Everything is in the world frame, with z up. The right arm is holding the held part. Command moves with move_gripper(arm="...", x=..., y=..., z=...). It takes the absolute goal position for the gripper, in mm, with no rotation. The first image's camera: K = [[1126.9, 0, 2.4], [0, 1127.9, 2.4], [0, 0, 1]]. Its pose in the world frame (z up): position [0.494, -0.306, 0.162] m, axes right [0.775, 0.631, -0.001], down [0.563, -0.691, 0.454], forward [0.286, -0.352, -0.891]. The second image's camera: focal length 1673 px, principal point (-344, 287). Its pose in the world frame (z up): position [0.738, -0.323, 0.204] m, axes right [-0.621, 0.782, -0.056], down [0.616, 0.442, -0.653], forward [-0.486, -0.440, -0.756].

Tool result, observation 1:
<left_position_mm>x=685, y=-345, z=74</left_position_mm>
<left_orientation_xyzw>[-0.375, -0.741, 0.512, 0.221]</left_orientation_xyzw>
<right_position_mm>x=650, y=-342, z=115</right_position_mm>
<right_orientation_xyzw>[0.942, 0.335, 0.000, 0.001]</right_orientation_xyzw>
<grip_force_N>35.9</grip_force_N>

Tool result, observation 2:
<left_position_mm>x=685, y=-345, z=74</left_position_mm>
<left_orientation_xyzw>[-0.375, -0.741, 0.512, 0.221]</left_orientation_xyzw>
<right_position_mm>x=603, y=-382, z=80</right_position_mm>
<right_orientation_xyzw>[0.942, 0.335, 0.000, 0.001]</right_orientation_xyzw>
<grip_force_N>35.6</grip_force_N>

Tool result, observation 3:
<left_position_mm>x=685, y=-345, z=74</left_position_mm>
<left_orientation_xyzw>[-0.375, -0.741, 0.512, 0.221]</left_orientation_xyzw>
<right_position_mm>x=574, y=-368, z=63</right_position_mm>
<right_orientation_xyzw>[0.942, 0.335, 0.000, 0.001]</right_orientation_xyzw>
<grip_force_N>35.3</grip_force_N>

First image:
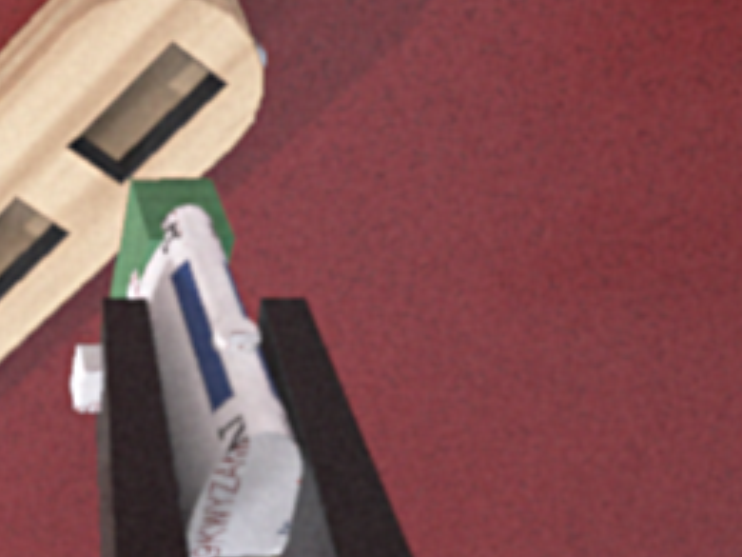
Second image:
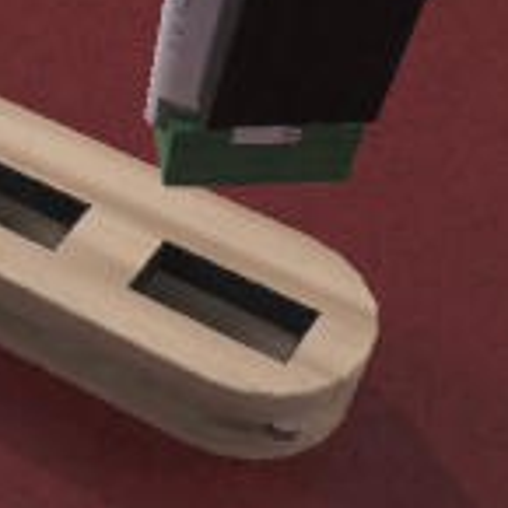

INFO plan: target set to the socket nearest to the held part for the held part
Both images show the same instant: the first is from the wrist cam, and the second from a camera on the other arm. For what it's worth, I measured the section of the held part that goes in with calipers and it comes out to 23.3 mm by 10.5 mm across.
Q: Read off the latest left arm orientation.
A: [-0.375, -0.741, 0.512, 0.221]
